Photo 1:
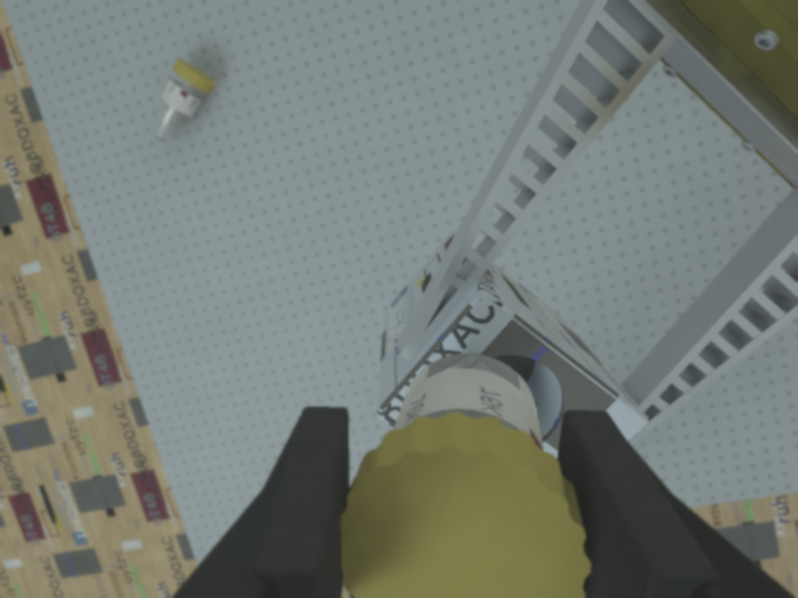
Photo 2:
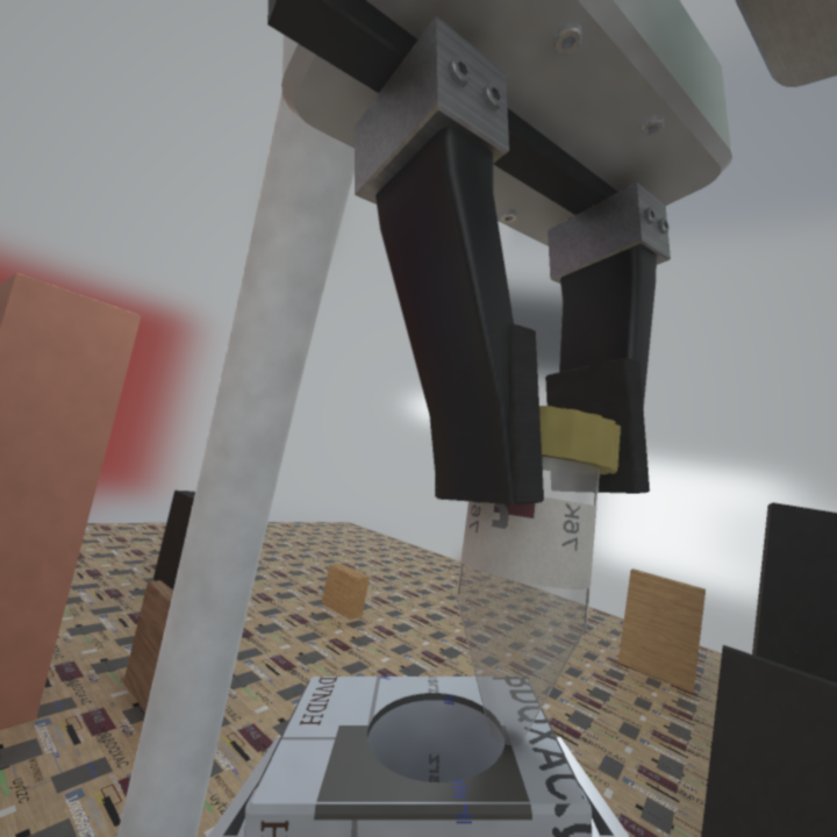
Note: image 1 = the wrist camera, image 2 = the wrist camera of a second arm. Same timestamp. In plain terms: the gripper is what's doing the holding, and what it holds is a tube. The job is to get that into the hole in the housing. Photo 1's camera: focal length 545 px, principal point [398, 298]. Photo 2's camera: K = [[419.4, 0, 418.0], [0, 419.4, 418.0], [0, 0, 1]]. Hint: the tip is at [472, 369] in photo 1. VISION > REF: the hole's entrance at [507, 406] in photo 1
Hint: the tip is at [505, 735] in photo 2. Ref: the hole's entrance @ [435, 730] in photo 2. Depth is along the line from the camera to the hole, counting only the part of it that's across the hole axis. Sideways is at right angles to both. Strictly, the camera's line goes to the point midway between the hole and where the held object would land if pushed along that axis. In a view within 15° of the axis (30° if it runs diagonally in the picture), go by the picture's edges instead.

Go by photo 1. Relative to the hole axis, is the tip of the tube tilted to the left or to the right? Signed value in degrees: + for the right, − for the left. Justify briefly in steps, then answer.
Tip at [472, 369]
50 mm back along its center line: [463, 484]
If it were straight, that would be at [512, 496]
The difference has a component of 41.8 px to the left
At about 5.96 px/mm, that's 41.8 / 5.96 = 7.0 mm
Its back end leans asin(7.0 / 50) = 8° that way, so its tip points to the right
Answer: +8

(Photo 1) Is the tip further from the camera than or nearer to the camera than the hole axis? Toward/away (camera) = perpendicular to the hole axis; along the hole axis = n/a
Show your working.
Photo 1: tip at [472, 369], hole at [507, 406]
Photo 2: tip at [505, 735], hole at [435, 730]
Let g be the gap along the axis, d the offset away from photo 1's camera, and s the offset to the right in photo 1
s ≈ -5.3 mm
In photo 1 it looks -11.7 mm out along the axis: 0.51 g + 0.86 d + 0.03 s = -11.7
In photo 2 it looks -0.5 mm out along the axis: 0.86 g + 0.25 d - 0.45 s = -0.5
Solving: g = 0.7 mm, d = -13.8 mm
Answer: Nearer

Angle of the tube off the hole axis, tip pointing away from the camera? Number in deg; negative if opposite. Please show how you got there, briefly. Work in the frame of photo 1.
Tip at [472, 369]
50 mm back along its center line: [463, 484]
If it were straight, that would be at [512, 496]
The difference has a component of 23.1 px nearer to the camera
At about 5.04 px/mm, that's 23.1 / 5.04 = 4.6 mm
Its back end leans asin(4.6 / 50) = 5° that way, so its tip points further from the camera
Answer: +5
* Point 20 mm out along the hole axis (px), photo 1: [524, 450]
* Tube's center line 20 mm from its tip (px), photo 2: [516, 634]
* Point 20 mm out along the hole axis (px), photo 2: [435, 634]
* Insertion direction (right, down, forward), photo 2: [0.00, 1.00, -0.10]
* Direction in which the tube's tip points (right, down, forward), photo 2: [-0.15, 0.97, -0.17]
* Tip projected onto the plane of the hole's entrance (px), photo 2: [505, 738]
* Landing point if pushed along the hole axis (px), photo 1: [471, 367]

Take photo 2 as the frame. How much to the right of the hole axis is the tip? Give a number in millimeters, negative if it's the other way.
+14.9

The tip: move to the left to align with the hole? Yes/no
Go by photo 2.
Yes
